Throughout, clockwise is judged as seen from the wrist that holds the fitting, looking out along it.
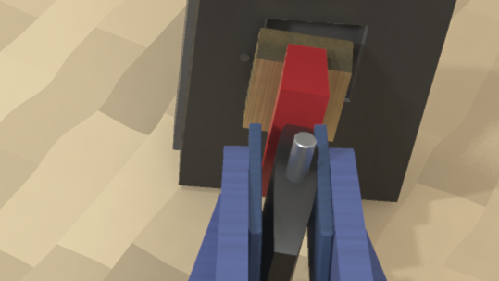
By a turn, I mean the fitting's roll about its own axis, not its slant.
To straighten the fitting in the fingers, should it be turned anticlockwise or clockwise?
Anticlockwise

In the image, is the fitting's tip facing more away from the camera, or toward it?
Away

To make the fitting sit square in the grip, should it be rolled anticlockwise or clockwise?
Anticlockwise
